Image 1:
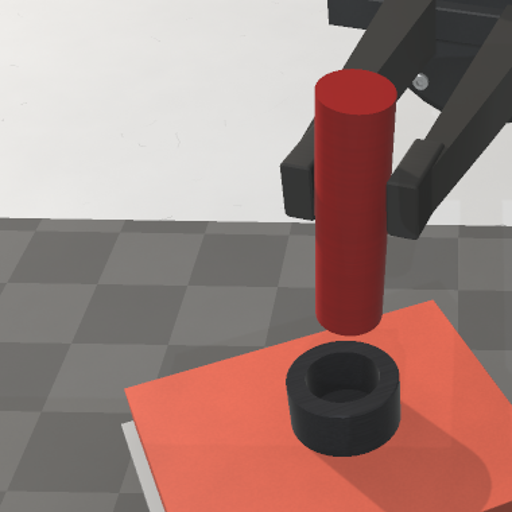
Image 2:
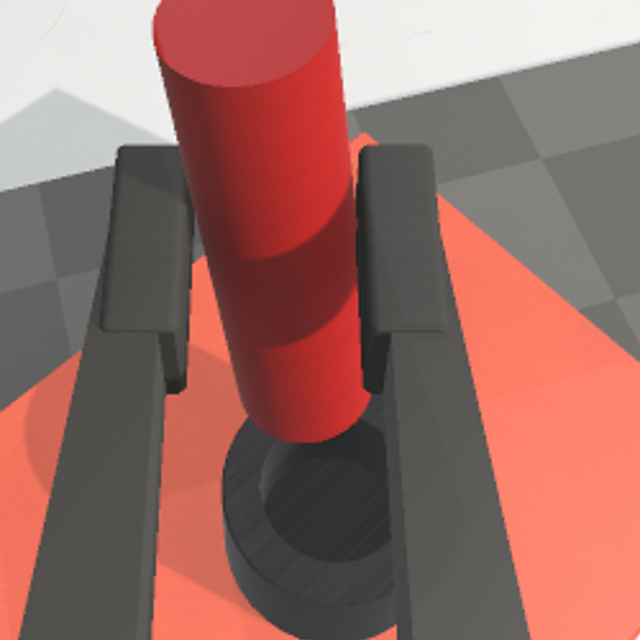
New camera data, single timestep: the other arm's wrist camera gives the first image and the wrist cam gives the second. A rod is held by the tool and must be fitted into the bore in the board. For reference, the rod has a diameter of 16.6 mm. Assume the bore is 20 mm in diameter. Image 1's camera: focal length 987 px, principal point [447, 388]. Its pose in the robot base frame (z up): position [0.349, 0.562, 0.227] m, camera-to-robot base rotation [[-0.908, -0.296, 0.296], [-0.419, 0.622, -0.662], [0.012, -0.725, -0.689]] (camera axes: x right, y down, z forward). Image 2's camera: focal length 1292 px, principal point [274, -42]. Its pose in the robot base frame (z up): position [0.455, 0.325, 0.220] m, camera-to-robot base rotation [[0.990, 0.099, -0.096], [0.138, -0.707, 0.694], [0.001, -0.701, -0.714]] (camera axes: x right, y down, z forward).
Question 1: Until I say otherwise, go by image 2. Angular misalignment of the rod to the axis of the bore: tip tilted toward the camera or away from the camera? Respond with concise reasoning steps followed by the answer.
If it were straight, the rod would be seen about 26° from end-on
It's seen about 30° from end-on
Its rear end leans 30 - 26 = 4° away from the camera, so its tip points toward the camera
=> Toward

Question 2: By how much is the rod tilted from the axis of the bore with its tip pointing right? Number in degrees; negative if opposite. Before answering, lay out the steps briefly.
Tip at [305, 378]
50 mm back along its center line: [258, 107]
If it were straight, that would be at [315, 130]
The difference has a component of 58.6 px left
At about 10.52 px/mm, that's 58.6 / 10.52 = 5.6 mm
Its rear end leans asin(5.6 / 50) = 6° that way, so its tip points right
=> 6

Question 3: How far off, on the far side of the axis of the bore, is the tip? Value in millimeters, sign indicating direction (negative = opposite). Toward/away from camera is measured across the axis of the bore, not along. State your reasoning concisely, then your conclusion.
Image 2: tip at [305, 378], bore at [334, 485]
Image 1: tip at [349, 312], bore at [342, 376]
Let g be the gap along the axis, d the offset away from image 2's camera, and s the offset to the right in image 2
s ≈ -4.5 mm
In image 2 it looks 11.6 mm out along the axis: 0.38 g + 0.92 d + 0.03 s = 11.6
In image 1 it looks 15.8 mm out along the axis: 0.74 g - 0.59 d + 0.33 s = 15.8
Solving: g = 25.2 mm, d = 2.3 mm
=> 2.3
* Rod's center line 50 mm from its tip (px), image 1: [354, 142]
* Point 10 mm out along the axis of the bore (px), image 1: [340, 348]
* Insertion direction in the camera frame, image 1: [-0.01, 0.72, 0.69]
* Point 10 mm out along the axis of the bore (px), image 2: [337, 453]
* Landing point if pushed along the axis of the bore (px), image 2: [302, 466]
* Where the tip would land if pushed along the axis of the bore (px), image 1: [354, 386]

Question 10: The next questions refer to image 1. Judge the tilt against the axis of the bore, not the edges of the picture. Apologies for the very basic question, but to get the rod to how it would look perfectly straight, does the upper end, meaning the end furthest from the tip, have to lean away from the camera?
Yes

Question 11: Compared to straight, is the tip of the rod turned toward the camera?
No
